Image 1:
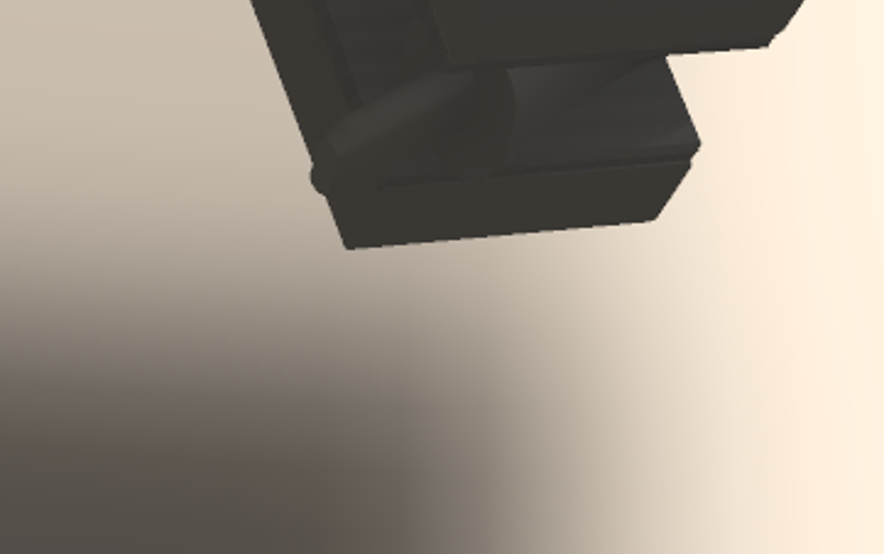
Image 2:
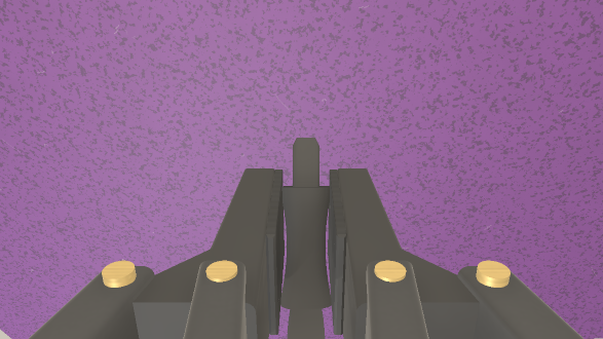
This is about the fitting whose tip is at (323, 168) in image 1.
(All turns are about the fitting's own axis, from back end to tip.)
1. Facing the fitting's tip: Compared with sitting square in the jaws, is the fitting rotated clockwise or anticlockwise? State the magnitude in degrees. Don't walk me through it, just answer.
anticlockwise, 9.9 degrees
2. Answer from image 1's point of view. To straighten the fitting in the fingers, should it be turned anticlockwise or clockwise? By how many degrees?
clockwise, 9.9 degrees
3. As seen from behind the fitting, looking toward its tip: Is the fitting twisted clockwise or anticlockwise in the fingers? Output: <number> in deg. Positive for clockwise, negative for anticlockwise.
9.9
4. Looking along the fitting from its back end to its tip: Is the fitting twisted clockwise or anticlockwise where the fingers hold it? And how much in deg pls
clockwise, 9.9 degrees
